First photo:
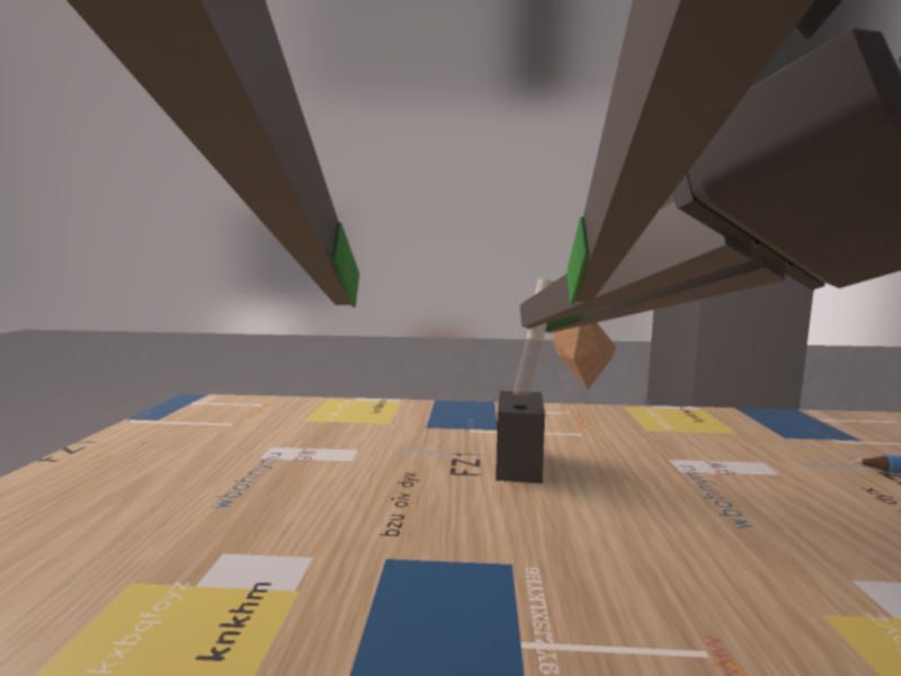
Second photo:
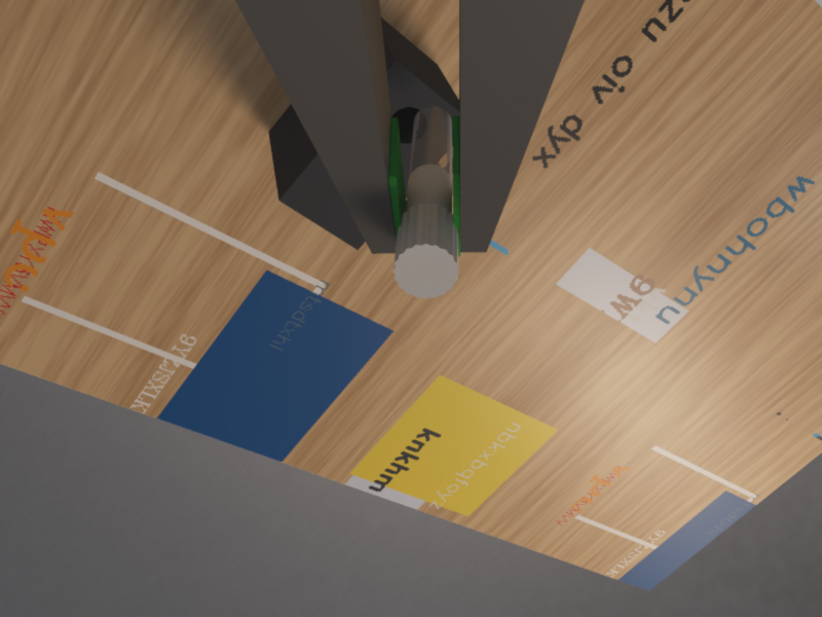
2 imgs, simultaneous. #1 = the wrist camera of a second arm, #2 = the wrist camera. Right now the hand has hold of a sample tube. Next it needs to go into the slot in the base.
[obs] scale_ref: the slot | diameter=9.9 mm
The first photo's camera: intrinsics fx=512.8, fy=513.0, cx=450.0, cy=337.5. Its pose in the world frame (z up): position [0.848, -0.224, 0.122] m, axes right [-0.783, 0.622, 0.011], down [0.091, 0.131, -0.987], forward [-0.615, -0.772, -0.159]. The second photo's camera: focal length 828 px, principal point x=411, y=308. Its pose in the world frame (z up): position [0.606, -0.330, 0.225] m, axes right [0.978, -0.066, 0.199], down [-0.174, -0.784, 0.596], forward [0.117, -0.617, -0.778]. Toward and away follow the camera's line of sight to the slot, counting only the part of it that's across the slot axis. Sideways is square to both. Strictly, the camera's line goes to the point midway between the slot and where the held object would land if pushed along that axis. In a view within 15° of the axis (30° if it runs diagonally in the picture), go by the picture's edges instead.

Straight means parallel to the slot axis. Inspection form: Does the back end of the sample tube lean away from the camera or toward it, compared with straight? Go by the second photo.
The back end leans 8° toward the camera.
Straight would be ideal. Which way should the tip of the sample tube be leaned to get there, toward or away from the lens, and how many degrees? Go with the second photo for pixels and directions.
Toward the lens, 8°
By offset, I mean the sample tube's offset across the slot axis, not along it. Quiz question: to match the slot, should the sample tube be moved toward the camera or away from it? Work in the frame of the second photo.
Away from it
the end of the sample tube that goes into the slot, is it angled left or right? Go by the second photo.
right
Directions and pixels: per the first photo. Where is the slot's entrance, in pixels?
x=521, y=407
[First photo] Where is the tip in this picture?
x=521, y=395
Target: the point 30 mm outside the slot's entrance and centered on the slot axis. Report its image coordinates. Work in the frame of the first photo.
x=522, y=356
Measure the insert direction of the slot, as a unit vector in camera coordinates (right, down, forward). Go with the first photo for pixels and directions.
[-0.01, 0.99, 0.16]
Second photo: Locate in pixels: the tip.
x=432, y=122
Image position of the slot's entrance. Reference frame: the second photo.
x=407, y=125
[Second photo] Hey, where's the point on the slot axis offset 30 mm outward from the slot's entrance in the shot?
x=434, y=182
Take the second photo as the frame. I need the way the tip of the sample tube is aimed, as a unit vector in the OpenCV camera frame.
[0.04, -0.58, 0.81]
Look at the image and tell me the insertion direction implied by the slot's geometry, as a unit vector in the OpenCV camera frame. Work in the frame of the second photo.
[-0.20, -0.60, 0.78]
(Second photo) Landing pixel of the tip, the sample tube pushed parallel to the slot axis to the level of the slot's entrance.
x=425, y=107
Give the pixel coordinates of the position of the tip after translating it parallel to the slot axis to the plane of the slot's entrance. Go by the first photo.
x=520, y=410
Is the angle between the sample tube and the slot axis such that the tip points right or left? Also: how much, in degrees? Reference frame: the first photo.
Left, 11°
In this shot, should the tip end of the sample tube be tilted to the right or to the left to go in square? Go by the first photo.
It should be tilted to the right.
